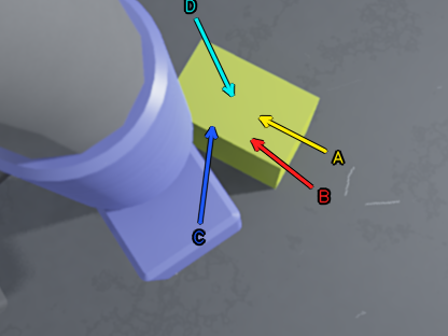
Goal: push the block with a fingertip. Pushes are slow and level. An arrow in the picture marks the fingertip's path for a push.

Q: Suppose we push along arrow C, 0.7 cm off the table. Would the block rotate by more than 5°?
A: Yes.
